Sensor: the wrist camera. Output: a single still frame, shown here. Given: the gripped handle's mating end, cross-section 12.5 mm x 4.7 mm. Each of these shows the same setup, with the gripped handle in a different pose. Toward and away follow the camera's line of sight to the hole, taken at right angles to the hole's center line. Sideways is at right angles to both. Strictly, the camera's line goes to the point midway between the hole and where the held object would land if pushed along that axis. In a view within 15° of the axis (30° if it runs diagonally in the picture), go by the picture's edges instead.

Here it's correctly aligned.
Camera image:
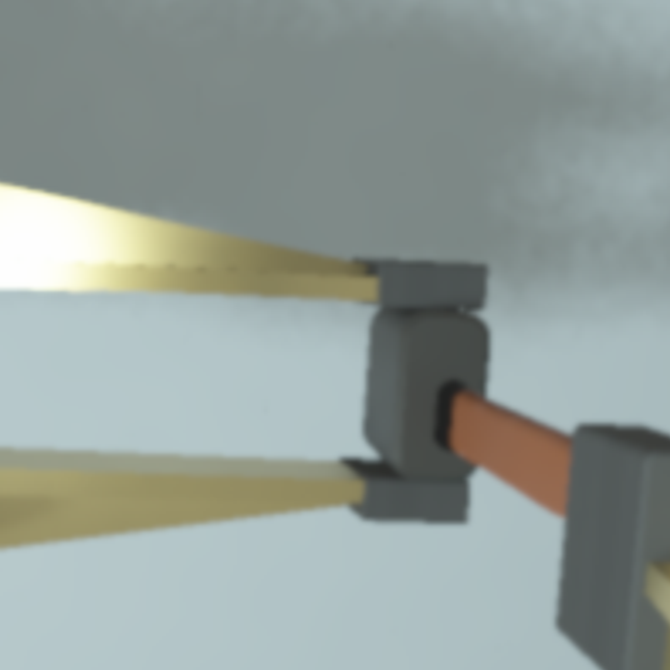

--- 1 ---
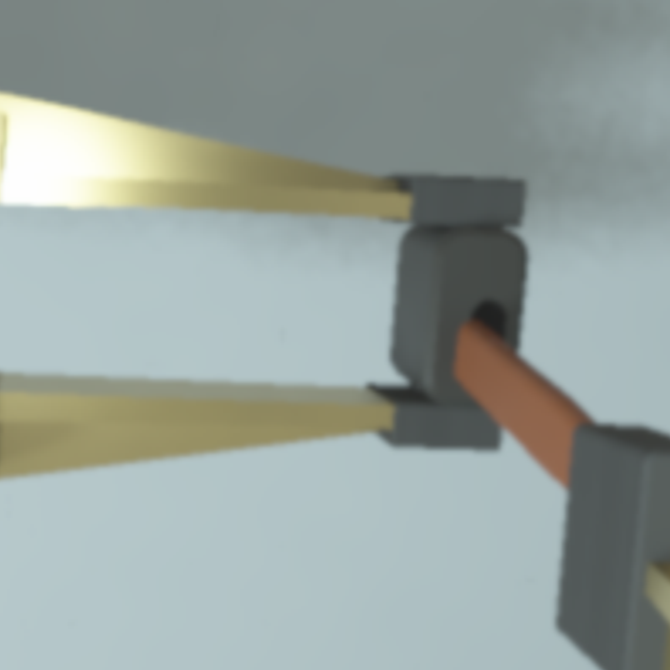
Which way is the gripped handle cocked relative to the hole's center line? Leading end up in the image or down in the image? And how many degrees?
up, 6°
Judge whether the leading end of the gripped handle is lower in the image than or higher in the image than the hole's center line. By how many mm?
lower, 3.5 mm
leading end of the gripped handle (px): [464, 347]
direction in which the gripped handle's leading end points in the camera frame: [0.02, -0.27, 0.96]

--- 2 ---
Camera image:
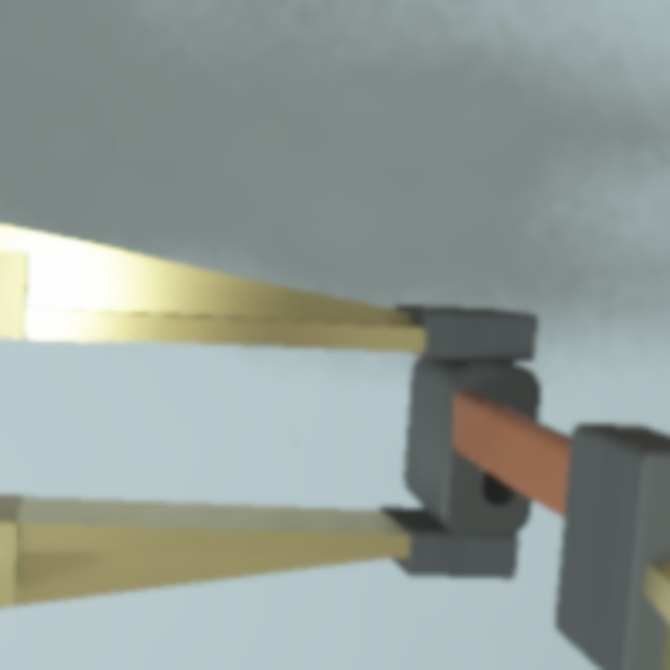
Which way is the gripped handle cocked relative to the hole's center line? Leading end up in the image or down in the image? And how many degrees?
0°
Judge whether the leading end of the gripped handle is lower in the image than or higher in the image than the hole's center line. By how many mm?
higher, 4.4 mm
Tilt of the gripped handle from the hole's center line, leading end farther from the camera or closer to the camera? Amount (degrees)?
0°
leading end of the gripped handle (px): [460, 419]
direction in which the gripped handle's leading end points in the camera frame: [0.02, -0.12, 0.99]

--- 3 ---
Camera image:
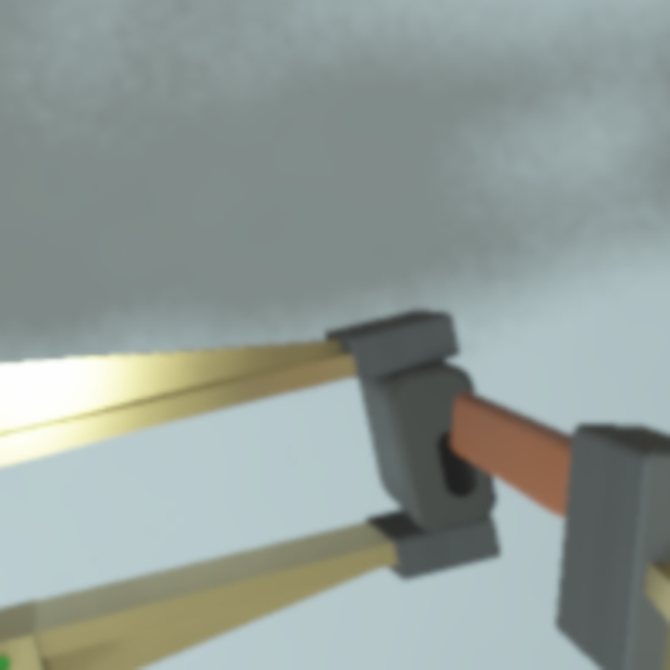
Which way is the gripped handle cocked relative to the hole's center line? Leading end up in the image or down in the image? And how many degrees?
0°
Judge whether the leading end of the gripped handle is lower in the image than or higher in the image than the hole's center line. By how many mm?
higher, 7.9 mm
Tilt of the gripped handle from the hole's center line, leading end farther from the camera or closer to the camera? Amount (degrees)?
0°
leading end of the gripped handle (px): [460, 419]
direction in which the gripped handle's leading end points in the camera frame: [0.02, -0.12, 0.99]

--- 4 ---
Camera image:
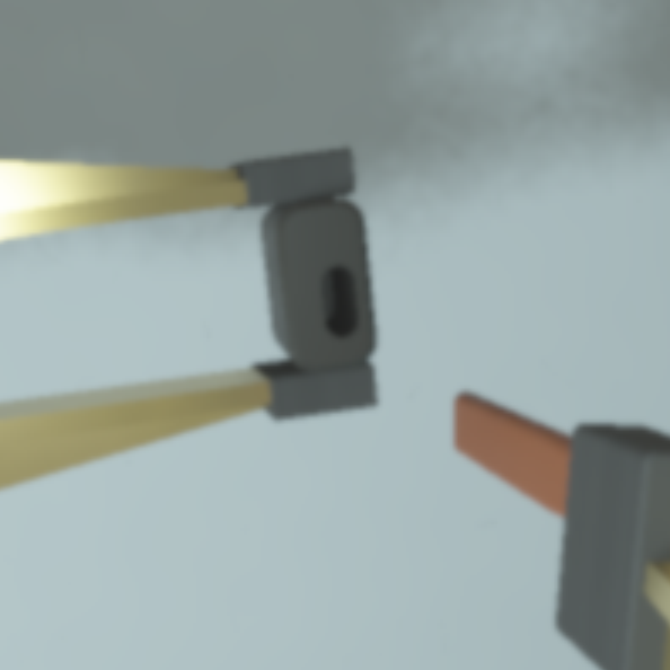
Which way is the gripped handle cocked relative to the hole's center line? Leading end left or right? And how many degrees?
0°
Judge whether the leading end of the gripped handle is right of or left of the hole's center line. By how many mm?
right, 22.5 mm
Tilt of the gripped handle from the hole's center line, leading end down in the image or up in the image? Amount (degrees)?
down, 2°
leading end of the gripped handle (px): [460, 419]
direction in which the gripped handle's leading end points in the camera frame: [0.02, -0.12, 0.99]

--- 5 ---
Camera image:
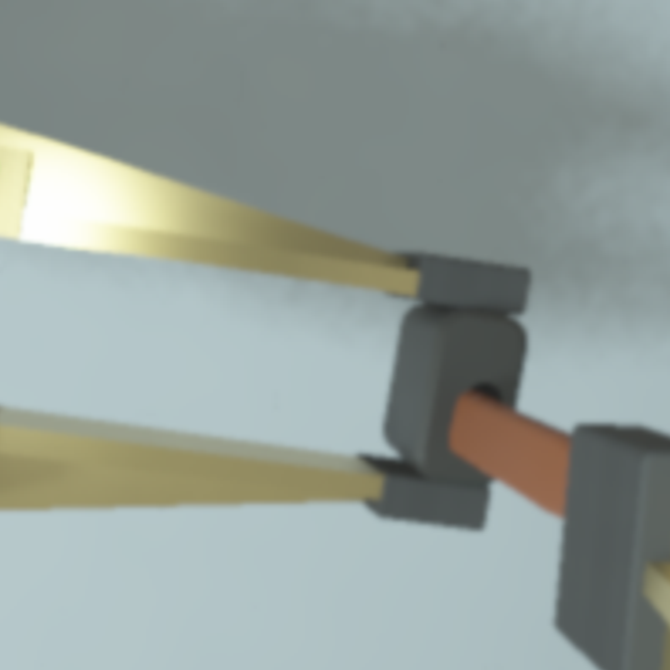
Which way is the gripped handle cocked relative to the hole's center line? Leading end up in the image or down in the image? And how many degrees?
0°
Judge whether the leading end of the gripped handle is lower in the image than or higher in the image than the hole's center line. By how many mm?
lower, 2.1 mm
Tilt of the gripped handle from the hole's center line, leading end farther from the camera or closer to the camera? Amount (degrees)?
0°
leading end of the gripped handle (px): [460, 419]
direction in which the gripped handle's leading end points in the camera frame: [0.02, -0.12, 0.99]

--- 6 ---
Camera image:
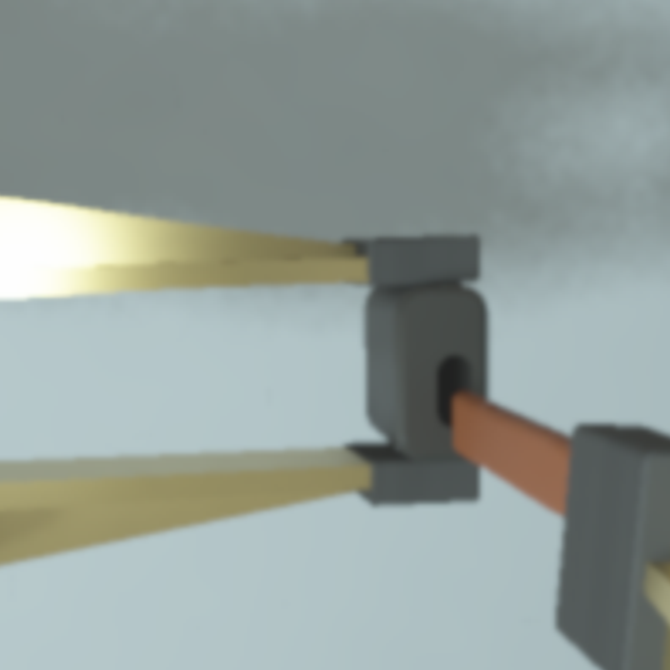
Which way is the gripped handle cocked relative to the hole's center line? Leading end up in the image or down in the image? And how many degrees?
0°
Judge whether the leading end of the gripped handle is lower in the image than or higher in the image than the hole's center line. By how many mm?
lower, 4.5 mm
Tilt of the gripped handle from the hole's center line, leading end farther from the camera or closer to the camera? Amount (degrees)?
0°
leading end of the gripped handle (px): [460, 419]
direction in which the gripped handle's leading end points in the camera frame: [0.02, -0.12, 0.99]

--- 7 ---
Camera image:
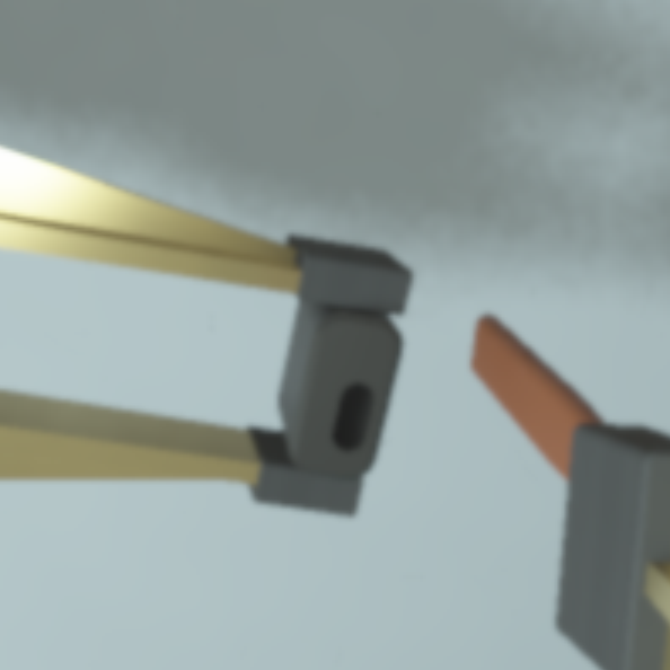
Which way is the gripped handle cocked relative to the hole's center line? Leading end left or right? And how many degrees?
0°
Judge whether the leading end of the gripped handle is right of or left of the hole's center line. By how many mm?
right, 22.9 mm
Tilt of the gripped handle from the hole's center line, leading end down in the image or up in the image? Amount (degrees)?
0°
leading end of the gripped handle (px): [480, 340]
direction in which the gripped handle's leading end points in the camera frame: [0.05, -0.28, 0.96]
